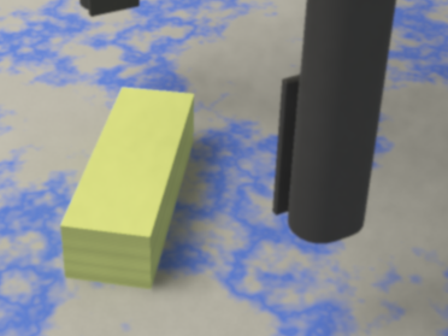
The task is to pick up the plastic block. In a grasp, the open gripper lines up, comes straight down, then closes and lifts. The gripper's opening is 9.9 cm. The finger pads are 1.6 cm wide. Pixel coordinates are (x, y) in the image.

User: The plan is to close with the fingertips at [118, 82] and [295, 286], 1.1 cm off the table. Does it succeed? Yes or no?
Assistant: Yes
